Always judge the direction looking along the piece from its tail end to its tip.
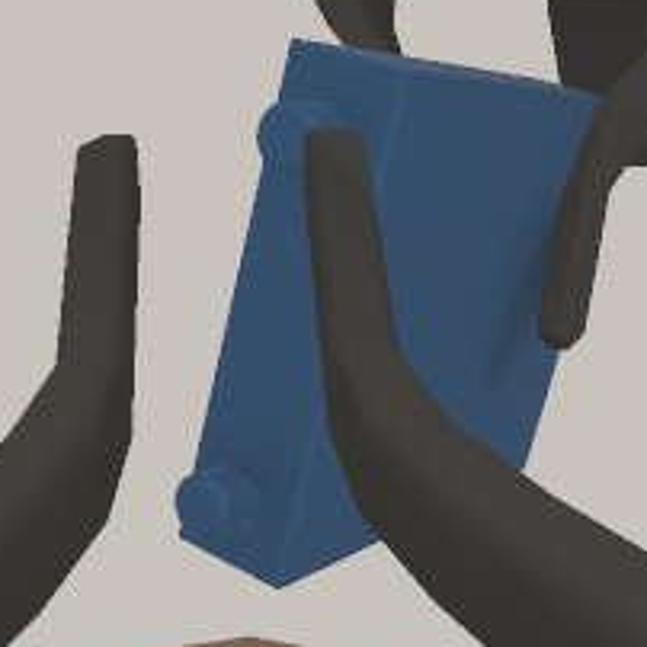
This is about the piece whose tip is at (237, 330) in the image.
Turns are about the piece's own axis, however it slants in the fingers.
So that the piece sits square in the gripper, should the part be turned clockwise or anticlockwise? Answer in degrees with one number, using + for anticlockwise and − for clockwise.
-15.7
